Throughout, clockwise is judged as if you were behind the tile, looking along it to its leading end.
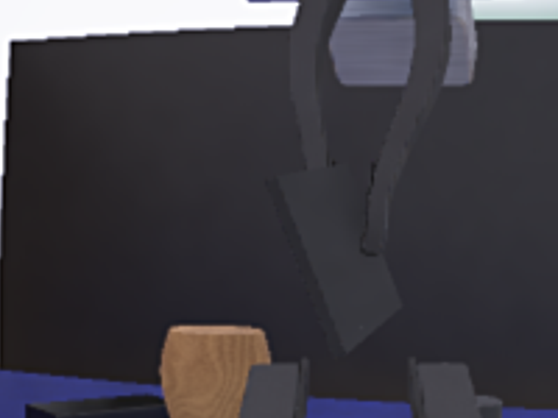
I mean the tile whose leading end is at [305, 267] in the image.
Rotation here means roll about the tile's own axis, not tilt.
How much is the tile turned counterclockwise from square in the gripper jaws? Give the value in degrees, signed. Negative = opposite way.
-22

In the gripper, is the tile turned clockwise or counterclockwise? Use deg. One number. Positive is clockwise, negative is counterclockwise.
22
